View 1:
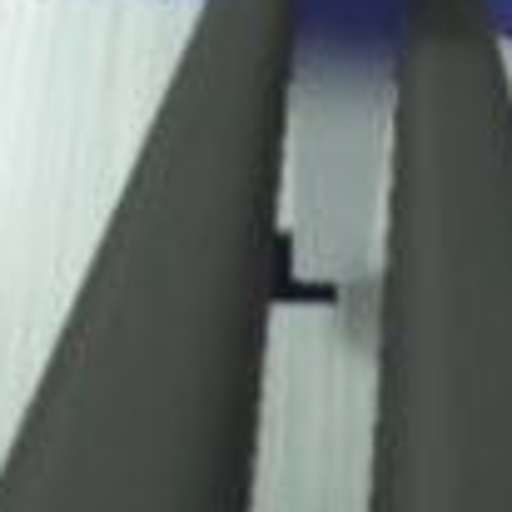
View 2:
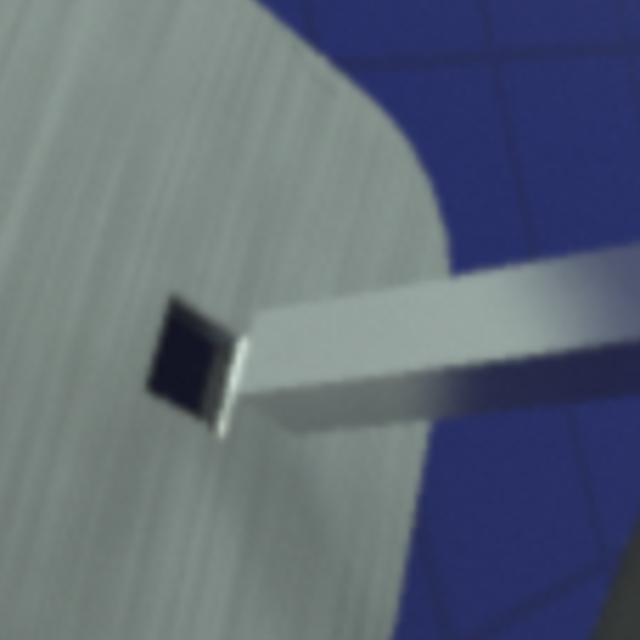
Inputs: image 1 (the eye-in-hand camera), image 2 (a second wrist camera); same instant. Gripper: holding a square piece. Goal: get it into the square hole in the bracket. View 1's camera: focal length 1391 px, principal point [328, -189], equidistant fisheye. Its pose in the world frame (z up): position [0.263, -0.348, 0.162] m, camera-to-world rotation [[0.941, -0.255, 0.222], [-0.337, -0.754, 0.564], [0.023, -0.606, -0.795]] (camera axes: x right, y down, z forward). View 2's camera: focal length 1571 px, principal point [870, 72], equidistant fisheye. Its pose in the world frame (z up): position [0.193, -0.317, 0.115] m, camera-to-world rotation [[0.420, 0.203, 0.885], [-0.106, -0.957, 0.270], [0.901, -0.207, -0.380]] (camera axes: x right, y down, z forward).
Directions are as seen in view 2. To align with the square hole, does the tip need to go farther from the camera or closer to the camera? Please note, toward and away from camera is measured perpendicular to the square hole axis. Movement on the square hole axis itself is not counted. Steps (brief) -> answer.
View 2: tip at [275, 374], square hole at [196, 364]
View 1: tip at [331, 248], square hole at [301, 266]
Let g be the gap along the axis, d the offset away from view 2's camera, and s the offset downward in view 2
s ≈ 1.7 mm
In view 2 it looks 6.4 mm out along the axis: 0.66 g + 0.75 d - 0.01 s = 6.4
In view 1 it looks 3.1 mm across the axis (right is positive): 0.87 d + 0.5 s = 3.1
Solving: g = 6.8 mm, d = 2.6 mm
Answer: Closer
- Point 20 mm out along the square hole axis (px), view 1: [303, 201]
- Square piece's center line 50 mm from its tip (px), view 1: [347, 27]
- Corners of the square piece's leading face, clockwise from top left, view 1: [298, 213], [368, 219], [363, 284], [292, 279]
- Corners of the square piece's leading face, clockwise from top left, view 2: [256, 312], [316, 355], [295, 435], [232, 394]
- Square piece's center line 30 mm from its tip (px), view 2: [569, 331]
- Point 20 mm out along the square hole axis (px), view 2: [368, 338]
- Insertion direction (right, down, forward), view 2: [-0.90, 0.21, 0.38]
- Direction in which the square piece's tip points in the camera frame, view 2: [-0.90, 0.21, 0.38]
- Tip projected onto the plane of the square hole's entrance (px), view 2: [221, 381]
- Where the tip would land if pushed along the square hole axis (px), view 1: [329, 268]
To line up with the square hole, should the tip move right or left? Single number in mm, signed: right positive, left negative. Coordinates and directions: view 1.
-3.1
